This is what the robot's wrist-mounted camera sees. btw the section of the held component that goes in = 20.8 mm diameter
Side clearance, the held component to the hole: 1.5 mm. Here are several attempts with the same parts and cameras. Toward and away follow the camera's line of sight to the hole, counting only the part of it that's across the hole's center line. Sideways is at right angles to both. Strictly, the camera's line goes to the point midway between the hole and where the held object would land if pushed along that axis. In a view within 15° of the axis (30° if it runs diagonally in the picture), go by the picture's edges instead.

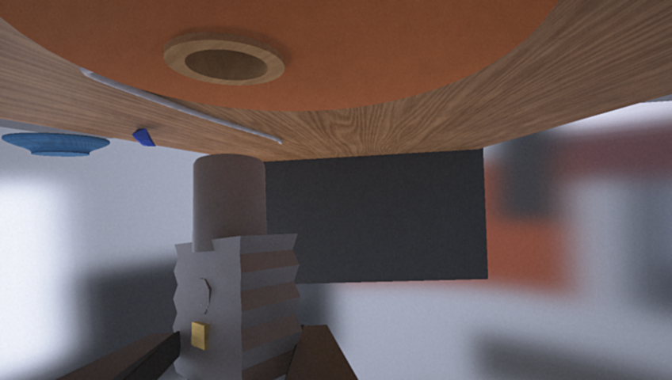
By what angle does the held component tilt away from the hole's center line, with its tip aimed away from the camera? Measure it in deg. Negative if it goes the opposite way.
11
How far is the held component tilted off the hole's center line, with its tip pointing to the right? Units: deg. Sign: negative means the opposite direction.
3
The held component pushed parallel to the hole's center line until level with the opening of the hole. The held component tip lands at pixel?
[224, 68]

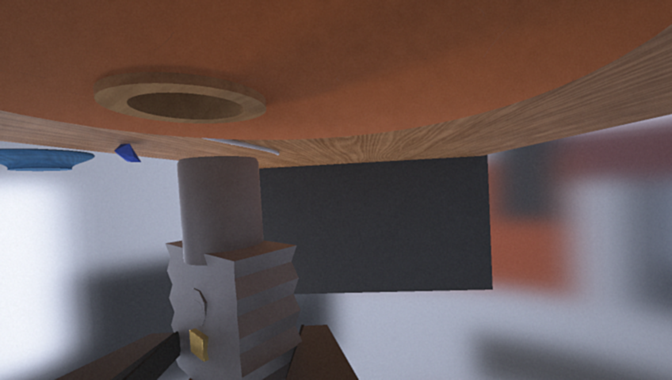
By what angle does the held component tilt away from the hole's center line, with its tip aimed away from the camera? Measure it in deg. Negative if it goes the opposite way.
0
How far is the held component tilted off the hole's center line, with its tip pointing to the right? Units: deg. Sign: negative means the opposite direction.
0
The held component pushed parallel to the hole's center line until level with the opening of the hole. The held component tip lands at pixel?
[216, 120]

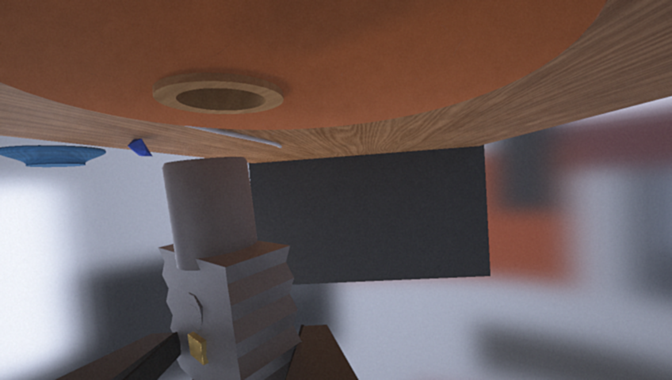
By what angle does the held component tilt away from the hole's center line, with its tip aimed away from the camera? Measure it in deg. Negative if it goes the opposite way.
-1
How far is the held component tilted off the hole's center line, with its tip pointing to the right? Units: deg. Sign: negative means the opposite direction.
-2
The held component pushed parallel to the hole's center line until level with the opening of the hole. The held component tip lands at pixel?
[200, 96]

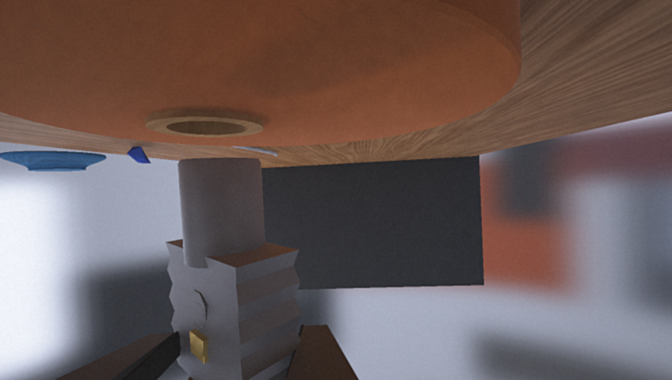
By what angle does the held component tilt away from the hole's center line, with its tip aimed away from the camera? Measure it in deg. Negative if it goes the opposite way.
-2
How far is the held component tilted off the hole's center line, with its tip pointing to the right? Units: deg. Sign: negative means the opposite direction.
0
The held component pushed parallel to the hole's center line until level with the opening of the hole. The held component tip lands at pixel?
[218, 117]
